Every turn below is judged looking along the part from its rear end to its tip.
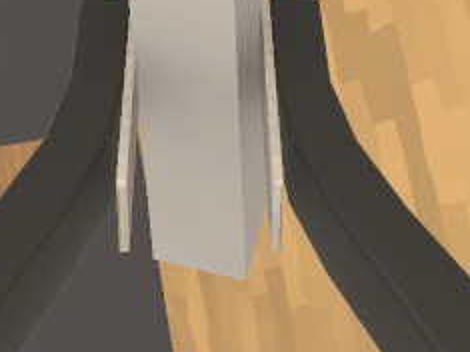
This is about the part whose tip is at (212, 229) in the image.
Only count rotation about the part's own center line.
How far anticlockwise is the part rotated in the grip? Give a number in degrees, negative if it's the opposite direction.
-16
